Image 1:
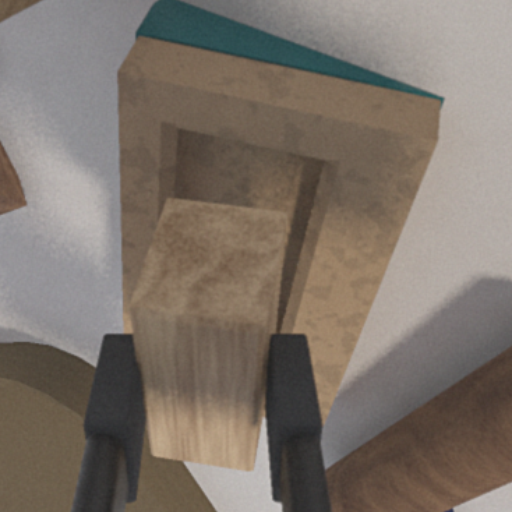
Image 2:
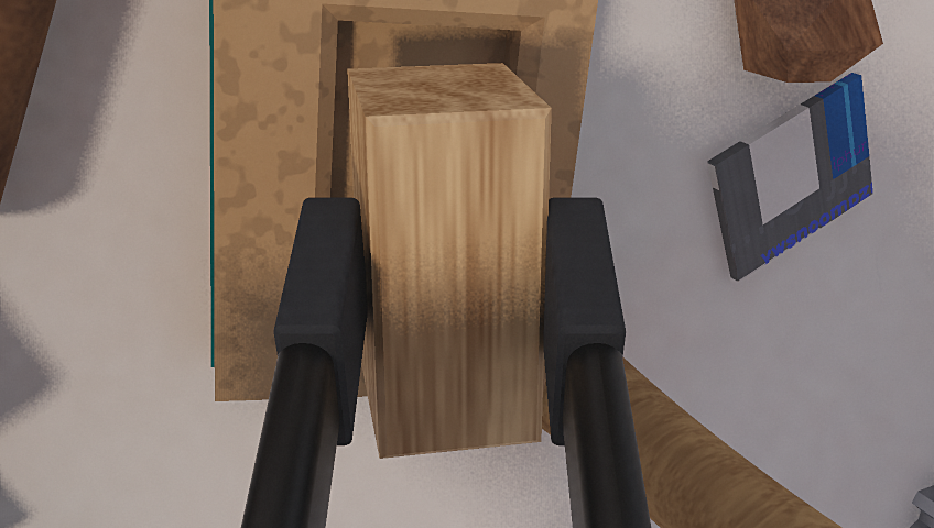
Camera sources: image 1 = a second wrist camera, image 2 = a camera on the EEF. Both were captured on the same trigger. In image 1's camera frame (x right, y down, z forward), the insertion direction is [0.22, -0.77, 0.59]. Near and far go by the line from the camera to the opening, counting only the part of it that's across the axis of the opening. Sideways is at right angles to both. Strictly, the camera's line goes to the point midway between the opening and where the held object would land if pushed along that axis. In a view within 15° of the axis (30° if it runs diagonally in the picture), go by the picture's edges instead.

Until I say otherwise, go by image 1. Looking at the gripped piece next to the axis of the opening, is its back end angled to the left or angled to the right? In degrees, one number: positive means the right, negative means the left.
2

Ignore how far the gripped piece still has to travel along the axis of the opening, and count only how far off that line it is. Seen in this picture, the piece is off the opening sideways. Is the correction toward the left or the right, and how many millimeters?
Toward the left, 0.7 mm

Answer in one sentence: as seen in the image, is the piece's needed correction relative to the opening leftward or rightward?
Its needed correction is leftward.

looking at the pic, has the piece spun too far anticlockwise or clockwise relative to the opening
anticlockwise

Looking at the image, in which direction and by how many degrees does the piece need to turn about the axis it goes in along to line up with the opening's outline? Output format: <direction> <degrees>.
clockwise 5
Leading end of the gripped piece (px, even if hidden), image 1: [226, 290]
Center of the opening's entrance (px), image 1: [232, 255]
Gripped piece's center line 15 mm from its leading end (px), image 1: [207, 366]
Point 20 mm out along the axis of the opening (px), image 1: [203, 348]
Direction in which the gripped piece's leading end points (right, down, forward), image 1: [0.18, -0.79, 0.58]
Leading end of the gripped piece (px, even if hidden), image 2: [427, 218]
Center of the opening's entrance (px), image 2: [421, 195]
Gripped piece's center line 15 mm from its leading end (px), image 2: [450, 269]
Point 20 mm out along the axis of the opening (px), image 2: [457, 260]
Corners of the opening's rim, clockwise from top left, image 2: [339, 23], [526, 33], [491, 340], [325, 343]
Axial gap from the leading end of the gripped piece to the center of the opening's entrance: 7.8 mm
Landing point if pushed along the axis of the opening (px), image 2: [415, 195]
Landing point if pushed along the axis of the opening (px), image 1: [237, 256]
